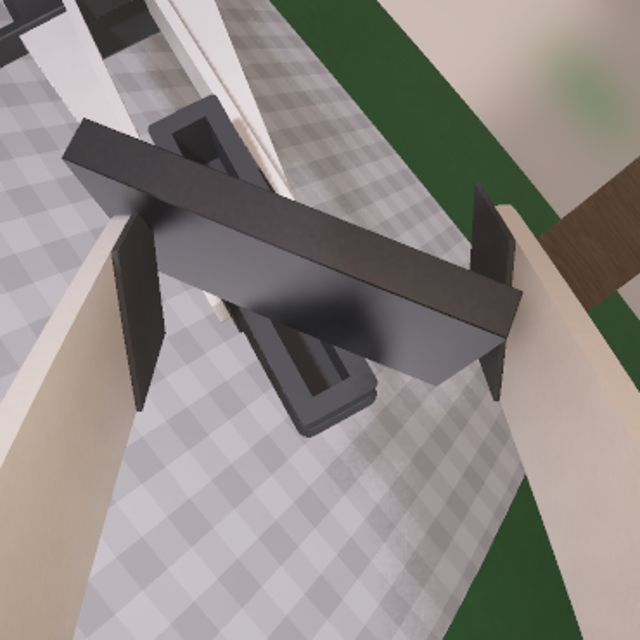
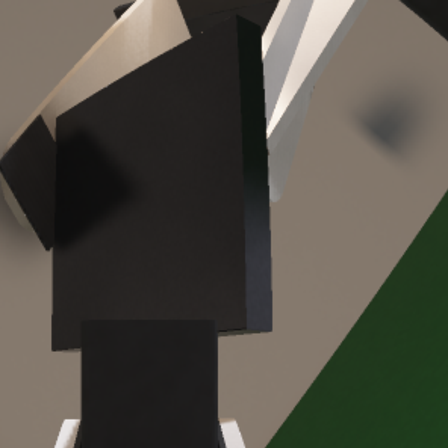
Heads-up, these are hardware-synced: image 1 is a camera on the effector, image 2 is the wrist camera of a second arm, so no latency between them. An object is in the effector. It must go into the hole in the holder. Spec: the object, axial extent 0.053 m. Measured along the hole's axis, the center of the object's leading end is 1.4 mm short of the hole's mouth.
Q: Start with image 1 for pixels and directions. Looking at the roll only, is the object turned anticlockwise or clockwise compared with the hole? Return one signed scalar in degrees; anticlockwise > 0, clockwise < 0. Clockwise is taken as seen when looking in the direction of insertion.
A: 38
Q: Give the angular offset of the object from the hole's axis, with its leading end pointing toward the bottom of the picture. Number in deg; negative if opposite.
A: 0
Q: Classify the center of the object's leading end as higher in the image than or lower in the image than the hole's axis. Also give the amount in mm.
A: Lower, 12.0 mm
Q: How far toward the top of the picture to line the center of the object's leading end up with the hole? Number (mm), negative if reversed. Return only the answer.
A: 12.0
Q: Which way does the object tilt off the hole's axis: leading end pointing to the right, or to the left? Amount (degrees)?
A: 0°
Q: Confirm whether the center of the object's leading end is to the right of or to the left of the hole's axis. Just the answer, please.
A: Right
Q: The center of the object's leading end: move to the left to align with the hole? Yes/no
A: Yes
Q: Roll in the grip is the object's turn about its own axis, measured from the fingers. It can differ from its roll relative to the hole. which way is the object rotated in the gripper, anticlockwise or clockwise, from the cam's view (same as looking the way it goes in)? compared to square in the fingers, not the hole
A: clockwise
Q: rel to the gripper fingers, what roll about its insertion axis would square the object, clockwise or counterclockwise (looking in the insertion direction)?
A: counterclockwise
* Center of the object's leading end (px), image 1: (296, 312)
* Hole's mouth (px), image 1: (255, 249)
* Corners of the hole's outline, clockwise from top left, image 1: (171, 133), (205, 116), (350, 376), (312, 397)
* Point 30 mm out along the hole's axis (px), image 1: (239, 194)
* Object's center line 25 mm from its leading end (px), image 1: (291, 280)
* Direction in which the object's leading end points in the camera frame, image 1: [-0.01, 0.30, 0.95]
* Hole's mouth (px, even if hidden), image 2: (149, 343)
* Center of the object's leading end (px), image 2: (144, 342)
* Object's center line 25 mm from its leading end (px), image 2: (143, 208)
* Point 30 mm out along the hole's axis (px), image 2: (148, 164)
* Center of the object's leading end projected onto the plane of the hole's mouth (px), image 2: (144, 350)
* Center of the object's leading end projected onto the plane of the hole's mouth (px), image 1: (296, 314)
